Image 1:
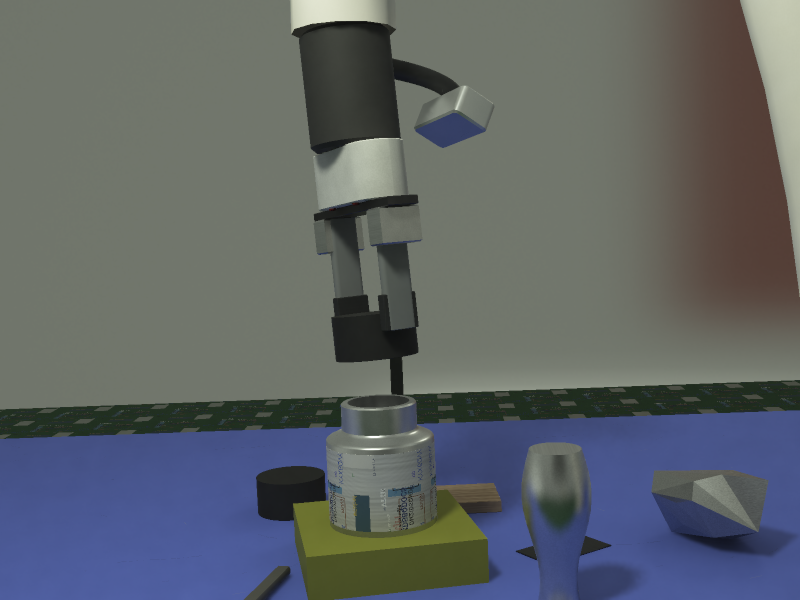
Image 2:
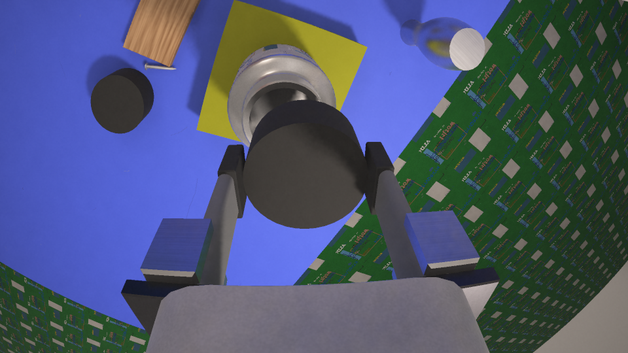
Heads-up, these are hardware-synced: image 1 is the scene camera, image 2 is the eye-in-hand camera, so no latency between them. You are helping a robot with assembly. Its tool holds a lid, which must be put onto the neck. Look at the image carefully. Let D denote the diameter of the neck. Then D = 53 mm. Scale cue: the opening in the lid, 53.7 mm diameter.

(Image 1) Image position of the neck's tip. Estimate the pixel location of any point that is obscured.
(378, 401)
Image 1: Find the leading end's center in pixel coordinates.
(377, 356)
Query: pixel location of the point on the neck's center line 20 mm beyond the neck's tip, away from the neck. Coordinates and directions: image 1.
(377, 373)
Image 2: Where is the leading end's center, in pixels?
(304, 150)
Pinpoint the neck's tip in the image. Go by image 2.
(284, 121)
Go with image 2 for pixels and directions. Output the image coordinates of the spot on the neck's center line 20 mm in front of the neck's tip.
(286, 134)
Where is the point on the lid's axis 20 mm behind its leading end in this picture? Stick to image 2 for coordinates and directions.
(305, 169)
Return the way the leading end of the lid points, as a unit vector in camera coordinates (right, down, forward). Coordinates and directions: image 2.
[-0.05, -0.53, 0.85]
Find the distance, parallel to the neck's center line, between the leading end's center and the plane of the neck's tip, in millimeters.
33.0 mm
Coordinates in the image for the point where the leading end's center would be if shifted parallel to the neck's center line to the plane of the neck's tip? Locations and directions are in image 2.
(298, 127)
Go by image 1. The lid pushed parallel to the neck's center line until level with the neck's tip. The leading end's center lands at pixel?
(379, 404)
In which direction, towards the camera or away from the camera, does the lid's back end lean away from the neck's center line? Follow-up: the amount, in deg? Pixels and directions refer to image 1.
4 degrees away
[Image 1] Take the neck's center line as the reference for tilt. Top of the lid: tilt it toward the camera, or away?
Toward
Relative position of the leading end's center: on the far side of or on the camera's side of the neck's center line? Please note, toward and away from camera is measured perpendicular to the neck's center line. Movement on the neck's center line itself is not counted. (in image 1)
camera's side
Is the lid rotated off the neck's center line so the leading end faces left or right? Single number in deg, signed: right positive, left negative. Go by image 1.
4
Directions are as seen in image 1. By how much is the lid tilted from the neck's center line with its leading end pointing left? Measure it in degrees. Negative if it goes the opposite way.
-4
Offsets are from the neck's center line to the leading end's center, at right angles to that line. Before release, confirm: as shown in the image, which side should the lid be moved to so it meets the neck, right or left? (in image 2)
Left
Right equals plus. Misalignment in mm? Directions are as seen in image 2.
8.1 mm
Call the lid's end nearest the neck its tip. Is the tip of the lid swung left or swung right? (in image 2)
It's swung right.
